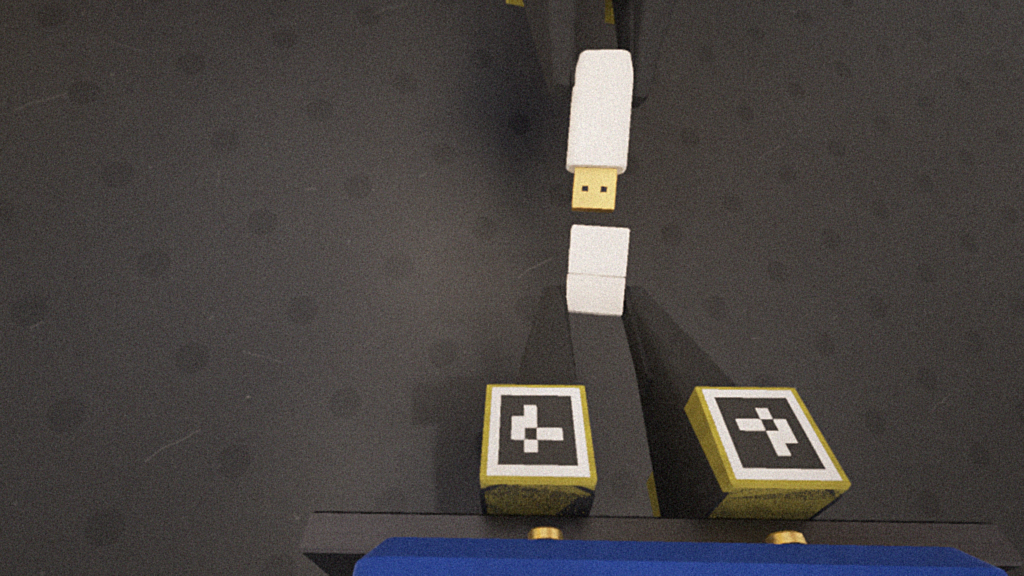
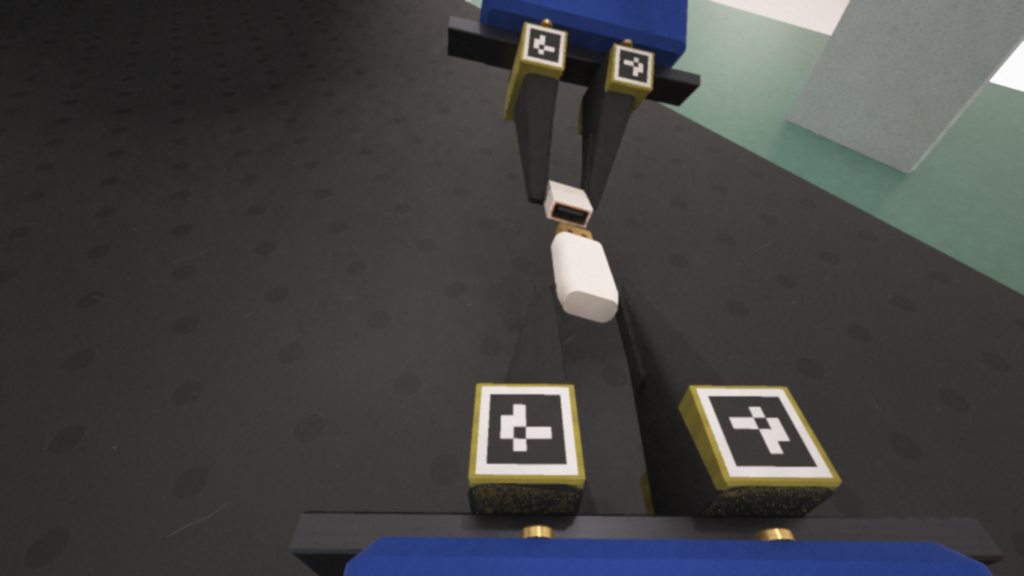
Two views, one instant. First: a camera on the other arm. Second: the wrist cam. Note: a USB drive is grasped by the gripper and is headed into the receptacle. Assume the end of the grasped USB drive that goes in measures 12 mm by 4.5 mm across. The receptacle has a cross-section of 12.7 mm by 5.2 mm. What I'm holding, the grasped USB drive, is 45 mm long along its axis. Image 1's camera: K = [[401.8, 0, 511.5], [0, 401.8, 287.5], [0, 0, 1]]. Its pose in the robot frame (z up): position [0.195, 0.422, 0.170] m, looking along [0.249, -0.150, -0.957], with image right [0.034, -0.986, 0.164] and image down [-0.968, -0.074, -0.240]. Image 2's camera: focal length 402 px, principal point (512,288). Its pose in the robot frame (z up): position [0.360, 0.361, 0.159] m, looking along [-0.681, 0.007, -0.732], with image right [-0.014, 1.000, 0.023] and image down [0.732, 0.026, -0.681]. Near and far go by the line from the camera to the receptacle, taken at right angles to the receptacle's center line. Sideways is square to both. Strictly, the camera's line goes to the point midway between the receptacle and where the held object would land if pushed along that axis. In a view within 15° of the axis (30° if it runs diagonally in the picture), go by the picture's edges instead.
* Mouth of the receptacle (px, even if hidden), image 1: (599,228)
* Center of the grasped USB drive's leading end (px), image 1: (592,210)
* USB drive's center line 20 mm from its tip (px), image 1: (597,142)
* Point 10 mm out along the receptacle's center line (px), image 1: (602,192)
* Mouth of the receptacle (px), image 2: (569,214)
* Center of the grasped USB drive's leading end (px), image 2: (572,231)
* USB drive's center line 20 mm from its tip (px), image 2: (579,259)
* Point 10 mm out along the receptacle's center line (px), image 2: (573,224)
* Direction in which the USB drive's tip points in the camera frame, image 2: [0.02, -0.56, 0.83]
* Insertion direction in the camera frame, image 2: [0.01, -0.51, 0.86]
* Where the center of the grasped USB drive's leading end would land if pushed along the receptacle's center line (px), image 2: (571,226)
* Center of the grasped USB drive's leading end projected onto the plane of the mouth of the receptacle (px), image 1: (590,229)
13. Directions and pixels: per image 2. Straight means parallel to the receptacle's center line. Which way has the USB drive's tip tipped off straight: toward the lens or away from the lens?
Toward the lens, by 3°.
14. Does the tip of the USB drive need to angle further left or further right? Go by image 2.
Further left
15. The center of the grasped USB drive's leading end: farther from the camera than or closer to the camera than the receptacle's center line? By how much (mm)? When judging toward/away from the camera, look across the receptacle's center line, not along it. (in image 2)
4.6 mm farther
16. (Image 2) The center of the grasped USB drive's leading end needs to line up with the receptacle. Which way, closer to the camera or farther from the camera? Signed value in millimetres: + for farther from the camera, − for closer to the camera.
-4.6
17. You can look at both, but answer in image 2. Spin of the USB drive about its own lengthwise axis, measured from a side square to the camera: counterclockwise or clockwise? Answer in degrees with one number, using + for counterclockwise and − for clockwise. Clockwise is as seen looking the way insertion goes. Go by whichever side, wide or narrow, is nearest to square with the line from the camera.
-35
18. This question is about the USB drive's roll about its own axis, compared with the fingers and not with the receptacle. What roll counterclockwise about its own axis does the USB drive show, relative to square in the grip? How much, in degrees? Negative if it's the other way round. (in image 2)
-18
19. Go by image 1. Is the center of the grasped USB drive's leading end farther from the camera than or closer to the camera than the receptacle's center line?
Farther
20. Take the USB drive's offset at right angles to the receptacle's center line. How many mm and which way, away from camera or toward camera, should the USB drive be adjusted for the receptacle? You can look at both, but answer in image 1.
4.0 mm toward the camera.
